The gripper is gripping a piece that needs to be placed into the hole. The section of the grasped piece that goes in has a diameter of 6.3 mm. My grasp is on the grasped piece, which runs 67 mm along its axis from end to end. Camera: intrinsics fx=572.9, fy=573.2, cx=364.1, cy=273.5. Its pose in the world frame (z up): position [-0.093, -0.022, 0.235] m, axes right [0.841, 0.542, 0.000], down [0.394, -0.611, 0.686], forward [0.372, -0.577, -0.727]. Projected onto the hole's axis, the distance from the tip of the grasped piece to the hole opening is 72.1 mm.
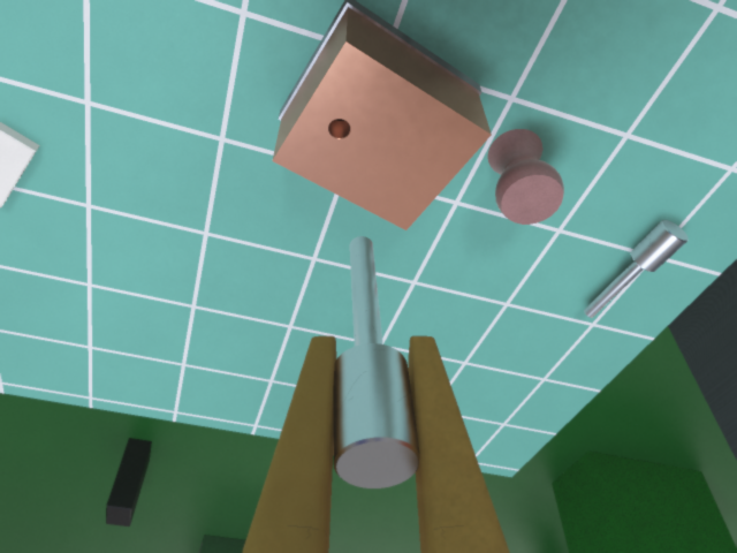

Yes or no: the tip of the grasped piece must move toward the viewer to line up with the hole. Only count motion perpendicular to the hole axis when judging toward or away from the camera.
No
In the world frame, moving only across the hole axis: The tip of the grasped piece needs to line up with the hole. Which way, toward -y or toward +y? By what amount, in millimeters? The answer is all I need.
-y, 9.0 mm
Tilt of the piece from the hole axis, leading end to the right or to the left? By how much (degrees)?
Left, 3°
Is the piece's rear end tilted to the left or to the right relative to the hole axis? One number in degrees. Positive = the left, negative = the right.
-3
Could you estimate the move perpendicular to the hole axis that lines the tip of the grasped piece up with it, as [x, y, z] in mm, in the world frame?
[-4.1, -9.0, 0.0]
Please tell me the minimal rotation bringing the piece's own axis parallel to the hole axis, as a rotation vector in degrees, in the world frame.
[5, 0, 0]
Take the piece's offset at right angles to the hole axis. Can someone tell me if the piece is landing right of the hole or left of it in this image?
It's landing right of it.
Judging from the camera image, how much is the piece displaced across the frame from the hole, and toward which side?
8.0 mm toward the right
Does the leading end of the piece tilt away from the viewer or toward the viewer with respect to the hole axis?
Away
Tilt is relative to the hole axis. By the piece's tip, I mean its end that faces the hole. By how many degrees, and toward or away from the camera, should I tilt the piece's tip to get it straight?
5 degrees, toward the camera.
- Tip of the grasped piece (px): (361, 246)
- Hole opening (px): (339, 129)
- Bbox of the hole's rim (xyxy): [328, 119, 350, 138]
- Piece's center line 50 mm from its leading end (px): (372, 392)
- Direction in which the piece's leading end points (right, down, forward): [-0.05, -0.62, 0.78]
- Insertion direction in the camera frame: [0.00, -0.69, 0.73]
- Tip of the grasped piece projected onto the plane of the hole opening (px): (362, 115)
